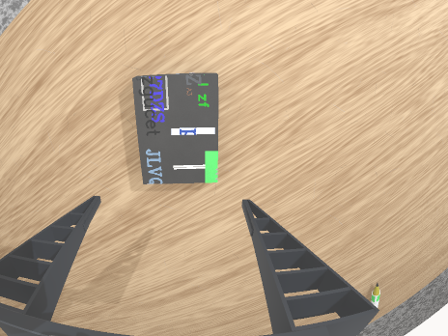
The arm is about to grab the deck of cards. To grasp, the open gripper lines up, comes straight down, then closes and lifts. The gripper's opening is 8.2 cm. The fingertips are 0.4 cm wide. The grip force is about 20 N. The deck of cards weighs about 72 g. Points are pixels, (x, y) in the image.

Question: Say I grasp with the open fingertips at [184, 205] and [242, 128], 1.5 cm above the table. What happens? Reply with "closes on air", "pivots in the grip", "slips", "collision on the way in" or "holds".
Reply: slips
